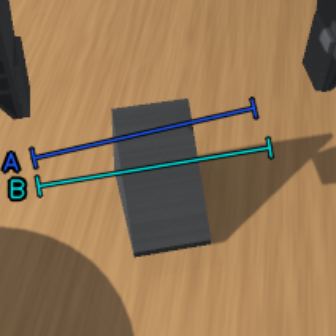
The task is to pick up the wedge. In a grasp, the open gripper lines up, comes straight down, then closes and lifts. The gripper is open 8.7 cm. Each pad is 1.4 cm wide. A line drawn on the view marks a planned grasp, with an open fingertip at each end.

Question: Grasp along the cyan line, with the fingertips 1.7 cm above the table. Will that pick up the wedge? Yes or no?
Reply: Yes
